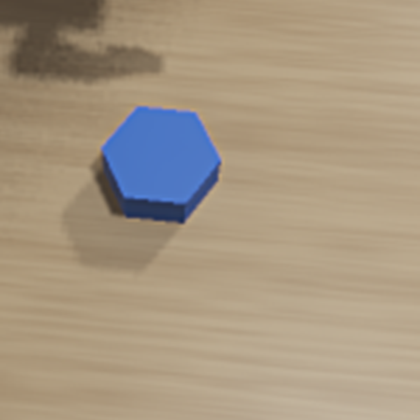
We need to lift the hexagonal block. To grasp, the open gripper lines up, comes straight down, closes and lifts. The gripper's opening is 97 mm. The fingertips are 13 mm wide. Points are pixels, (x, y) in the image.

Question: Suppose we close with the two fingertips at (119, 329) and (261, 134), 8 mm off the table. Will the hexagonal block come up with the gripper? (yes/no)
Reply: no
